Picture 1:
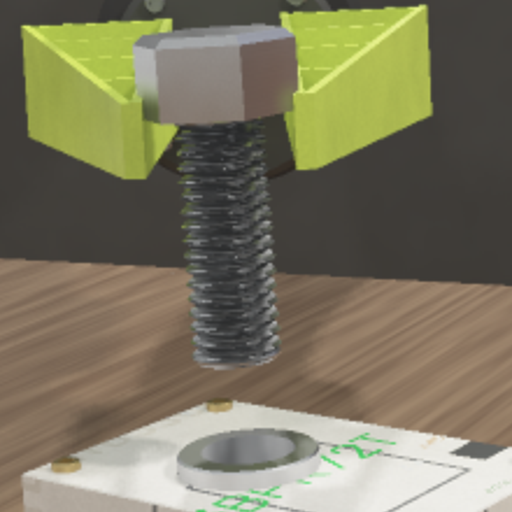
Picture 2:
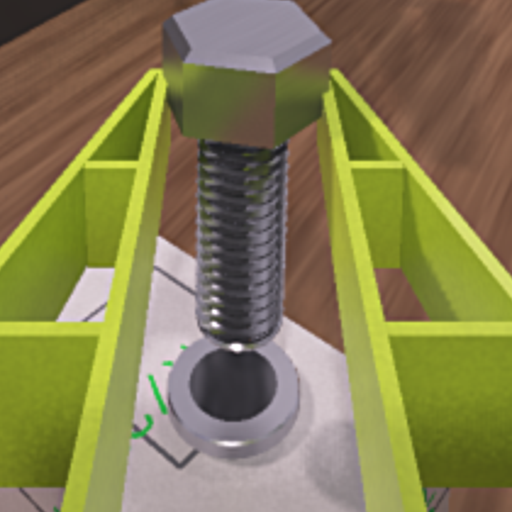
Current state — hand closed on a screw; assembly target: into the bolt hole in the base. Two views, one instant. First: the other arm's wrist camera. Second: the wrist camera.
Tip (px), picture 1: x=237, y=357
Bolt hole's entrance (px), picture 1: x=248, y=449
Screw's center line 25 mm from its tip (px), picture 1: x=226, y=216
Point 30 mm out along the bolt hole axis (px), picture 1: x=238, y=280
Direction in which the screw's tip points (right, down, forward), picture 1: [0.07, 0.99, 0.09]
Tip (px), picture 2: x=239, y=318
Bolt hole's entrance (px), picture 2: x=233, y=382
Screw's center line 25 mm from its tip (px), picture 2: x=241, y=196
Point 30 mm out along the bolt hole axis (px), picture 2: x=233, y=242
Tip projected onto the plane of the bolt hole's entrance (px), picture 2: x=238, y=392
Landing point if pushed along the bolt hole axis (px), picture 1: x=242, y=446
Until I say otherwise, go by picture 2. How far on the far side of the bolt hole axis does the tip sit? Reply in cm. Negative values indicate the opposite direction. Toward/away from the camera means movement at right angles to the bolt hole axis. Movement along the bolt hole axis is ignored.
-0.22
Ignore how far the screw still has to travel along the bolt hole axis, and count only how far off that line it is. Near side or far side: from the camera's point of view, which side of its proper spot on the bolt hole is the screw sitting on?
Near side
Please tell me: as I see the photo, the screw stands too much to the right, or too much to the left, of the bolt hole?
Too much to the right
